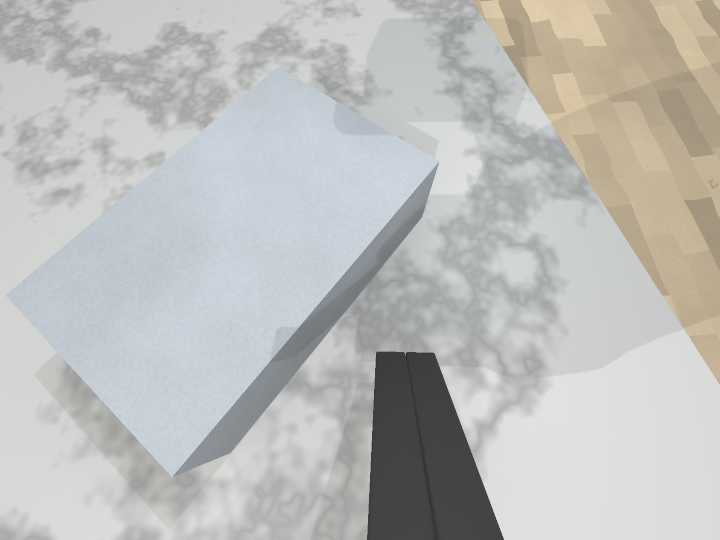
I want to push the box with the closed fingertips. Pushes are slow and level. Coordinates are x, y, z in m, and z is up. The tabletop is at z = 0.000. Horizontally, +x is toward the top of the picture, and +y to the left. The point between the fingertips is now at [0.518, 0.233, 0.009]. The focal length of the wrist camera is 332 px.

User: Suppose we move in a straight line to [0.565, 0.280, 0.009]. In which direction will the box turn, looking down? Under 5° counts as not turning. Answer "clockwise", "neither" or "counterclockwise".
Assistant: counterclockwise
